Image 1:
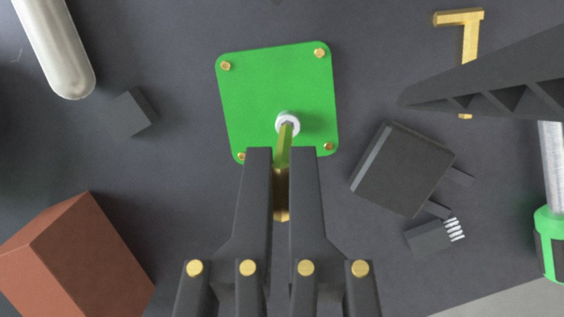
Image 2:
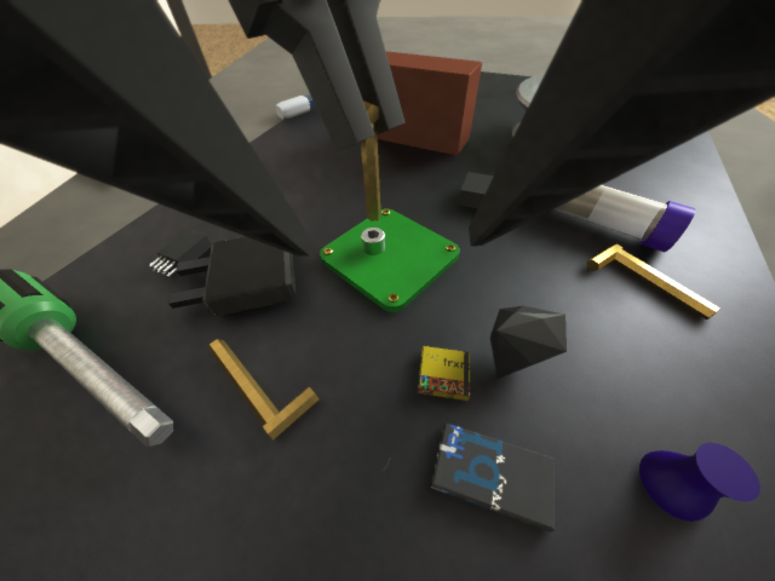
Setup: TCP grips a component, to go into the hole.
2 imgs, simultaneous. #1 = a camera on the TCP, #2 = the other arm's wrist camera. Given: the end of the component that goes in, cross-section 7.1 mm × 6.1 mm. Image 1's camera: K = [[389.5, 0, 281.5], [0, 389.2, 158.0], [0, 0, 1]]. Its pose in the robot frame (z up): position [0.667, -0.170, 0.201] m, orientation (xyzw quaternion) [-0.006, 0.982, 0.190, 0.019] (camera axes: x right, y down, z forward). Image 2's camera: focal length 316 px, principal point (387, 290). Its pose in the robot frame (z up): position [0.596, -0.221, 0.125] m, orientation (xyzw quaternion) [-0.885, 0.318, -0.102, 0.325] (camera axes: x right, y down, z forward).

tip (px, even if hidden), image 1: (286, 130)
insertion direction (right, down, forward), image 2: [0.03, 0.64, 0.77]
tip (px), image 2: (374, 218)
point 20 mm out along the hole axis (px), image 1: (286, 139)

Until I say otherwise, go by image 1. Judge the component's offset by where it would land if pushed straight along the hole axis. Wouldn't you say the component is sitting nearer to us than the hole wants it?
Yes

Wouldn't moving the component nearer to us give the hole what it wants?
No
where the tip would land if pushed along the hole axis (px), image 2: (375, 235)
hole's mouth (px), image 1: (287, 126)
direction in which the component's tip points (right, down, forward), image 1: [0.05, -0.38, 0.92]
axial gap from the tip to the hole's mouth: 11.7 mm
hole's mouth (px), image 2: (372, 234)
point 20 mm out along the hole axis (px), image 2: (370, 202)
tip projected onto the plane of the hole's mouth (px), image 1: (287, 122)

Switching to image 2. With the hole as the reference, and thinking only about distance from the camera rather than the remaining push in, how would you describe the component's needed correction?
Further from the camera

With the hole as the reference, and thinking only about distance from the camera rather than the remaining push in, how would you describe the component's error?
Closer to the camera than the target
